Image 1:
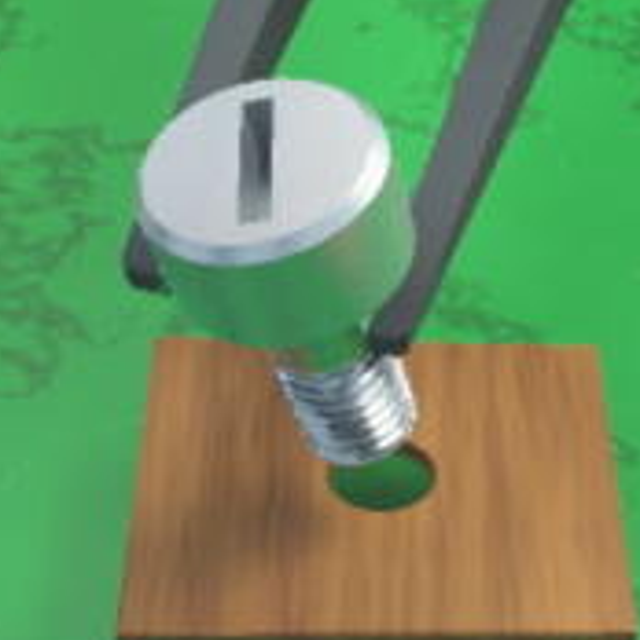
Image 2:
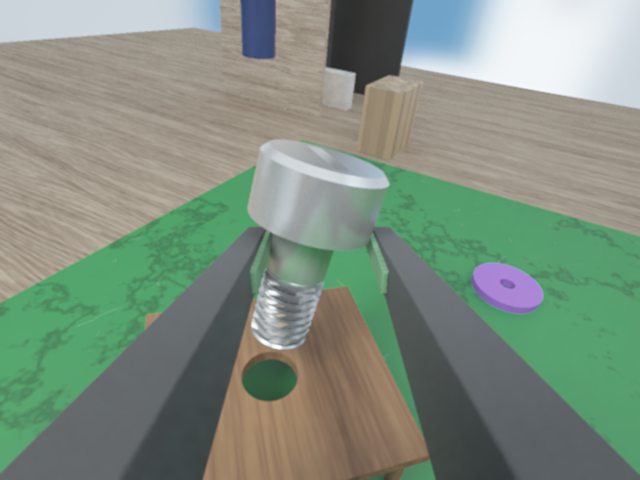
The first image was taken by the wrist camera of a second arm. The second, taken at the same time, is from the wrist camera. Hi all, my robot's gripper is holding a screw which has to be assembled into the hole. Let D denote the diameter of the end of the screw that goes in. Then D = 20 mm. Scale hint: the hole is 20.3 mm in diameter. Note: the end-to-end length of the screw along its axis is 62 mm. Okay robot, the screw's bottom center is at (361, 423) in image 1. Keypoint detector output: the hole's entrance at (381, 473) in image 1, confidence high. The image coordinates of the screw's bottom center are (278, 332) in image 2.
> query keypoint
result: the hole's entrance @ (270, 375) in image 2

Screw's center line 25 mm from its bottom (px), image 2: (295, 269)
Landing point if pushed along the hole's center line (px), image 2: (277, 362)
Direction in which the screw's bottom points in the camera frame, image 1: [0.11, 0.55, 0.83]
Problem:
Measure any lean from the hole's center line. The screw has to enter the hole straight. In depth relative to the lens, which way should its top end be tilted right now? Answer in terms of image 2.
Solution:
Toward the lens
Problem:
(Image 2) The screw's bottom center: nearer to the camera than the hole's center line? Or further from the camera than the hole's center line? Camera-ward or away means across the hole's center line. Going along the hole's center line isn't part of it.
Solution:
Further
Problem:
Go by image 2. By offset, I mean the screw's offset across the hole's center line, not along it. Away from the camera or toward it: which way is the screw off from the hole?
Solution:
away
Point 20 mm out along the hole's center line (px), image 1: (382, 391)
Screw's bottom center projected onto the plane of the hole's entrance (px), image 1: (361, 491)
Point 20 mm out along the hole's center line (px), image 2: (270, 338)
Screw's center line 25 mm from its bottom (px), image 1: (323, 329)
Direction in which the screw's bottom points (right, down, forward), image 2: [-0.26, 0.89, 0.36]
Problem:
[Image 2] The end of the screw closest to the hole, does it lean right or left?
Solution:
It leans left.
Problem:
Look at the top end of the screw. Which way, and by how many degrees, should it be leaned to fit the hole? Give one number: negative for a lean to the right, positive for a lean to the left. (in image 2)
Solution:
+11.8°
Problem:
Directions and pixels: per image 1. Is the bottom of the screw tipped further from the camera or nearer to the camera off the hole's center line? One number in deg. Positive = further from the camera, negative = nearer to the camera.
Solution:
8.9
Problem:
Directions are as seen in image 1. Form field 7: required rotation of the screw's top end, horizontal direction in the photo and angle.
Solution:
Right, 13.8°
